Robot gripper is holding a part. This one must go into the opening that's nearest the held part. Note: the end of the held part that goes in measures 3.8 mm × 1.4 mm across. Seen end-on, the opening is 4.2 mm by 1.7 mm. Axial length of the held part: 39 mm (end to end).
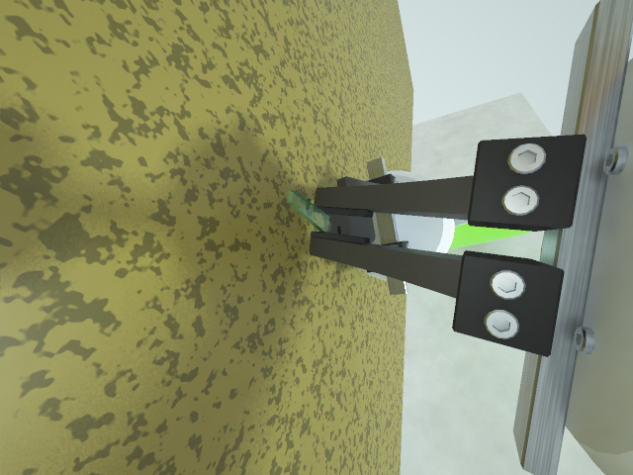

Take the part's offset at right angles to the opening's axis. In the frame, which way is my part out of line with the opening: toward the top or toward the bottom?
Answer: top
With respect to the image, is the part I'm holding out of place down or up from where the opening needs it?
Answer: up
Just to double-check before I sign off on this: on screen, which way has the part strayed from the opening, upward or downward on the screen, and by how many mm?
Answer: Upward, 1 mm
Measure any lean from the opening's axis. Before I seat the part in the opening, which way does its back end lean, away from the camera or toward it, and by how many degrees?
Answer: Toward the camera, by 15 degrees.
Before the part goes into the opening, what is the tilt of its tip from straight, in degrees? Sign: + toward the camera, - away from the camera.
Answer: -15°
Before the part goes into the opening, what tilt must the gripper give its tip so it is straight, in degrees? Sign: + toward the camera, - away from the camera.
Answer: +15°
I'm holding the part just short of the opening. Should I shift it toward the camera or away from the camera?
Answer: I should shift it away from the camera.
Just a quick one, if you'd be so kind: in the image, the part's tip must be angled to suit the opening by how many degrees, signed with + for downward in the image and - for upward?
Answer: -10°
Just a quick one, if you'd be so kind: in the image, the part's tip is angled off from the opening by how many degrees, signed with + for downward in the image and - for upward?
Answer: +10°
